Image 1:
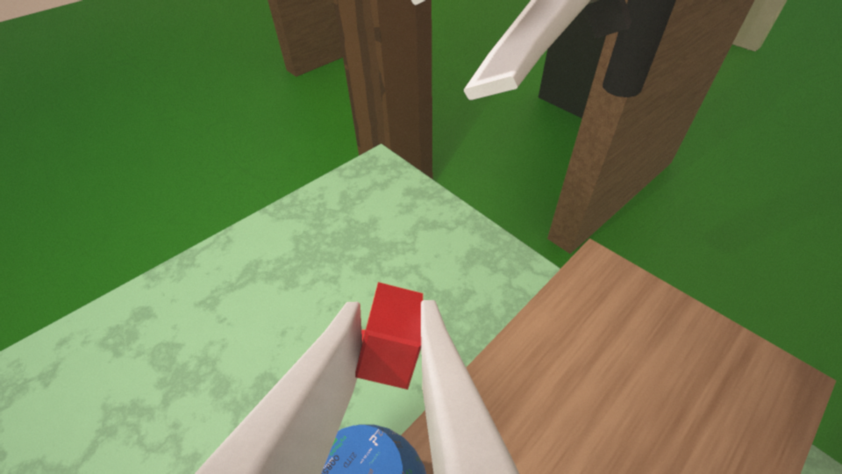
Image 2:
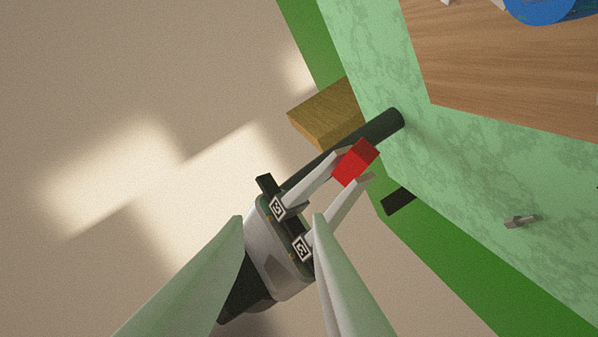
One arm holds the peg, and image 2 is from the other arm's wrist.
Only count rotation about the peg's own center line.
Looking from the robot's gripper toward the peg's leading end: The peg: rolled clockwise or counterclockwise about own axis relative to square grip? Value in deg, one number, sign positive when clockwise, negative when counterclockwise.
16.7
